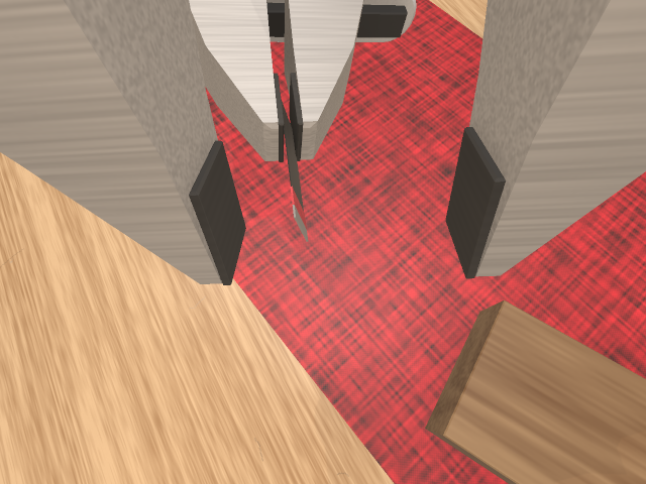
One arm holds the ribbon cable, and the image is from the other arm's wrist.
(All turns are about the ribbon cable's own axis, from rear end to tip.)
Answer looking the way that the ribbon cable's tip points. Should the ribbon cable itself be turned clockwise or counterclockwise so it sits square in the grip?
counterclockwise
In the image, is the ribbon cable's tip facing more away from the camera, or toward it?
toward
